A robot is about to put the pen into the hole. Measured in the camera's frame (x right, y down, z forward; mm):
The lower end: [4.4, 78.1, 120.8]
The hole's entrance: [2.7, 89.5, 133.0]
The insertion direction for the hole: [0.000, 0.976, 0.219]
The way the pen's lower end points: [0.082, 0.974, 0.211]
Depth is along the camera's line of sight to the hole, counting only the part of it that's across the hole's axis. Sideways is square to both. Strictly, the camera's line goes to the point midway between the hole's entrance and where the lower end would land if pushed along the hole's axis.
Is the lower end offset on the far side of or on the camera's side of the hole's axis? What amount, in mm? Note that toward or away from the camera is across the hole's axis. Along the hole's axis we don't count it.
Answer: Camera's side, 9.3 mm
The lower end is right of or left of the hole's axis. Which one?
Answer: Right
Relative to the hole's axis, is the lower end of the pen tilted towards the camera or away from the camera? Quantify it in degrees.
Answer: 0 deg
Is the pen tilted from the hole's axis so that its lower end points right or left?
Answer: Right
